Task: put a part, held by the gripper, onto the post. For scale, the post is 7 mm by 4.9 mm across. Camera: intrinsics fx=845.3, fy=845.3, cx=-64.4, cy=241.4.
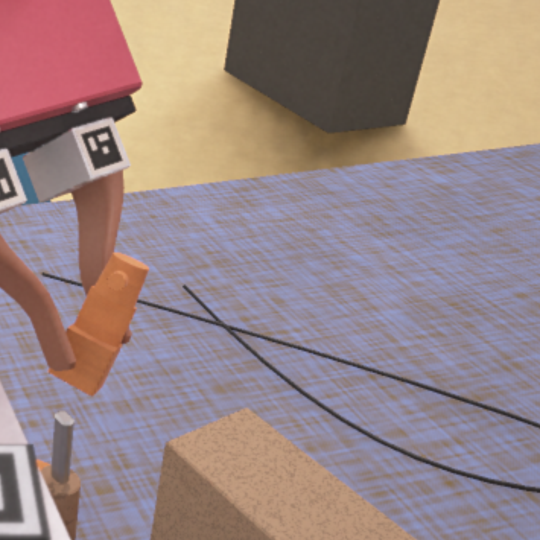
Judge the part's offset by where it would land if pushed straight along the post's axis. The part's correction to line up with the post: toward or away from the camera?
Toward
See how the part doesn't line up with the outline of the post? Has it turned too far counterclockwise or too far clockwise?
counterclockwise
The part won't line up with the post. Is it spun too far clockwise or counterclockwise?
It's spun 31° too far counterclockwise.
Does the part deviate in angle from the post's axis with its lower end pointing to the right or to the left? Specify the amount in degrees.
19° left
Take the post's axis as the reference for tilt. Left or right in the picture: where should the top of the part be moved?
Left
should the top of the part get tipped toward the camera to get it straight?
yes
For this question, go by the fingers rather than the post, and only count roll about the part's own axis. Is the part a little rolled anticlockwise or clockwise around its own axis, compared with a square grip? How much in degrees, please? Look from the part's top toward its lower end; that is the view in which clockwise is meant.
27° anticlockwise
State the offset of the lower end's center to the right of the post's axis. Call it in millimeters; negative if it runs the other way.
+2.3
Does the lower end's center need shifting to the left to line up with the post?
yes
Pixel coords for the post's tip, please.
[64, 416]
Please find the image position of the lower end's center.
[75, 379]
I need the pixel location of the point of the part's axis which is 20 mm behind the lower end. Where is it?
[101, 324]
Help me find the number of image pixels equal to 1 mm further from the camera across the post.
2.1
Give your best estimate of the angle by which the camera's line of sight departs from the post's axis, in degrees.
49
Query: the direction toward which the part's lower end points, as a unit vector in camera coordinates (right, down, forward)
[-0.36, 0.90, 0.25]
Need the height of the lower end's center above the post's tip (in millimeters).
13.1
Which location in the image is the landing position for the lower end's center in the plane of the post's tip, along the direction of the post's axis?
[72, 411]
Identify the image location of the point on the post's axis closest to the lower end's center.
[67, 384]
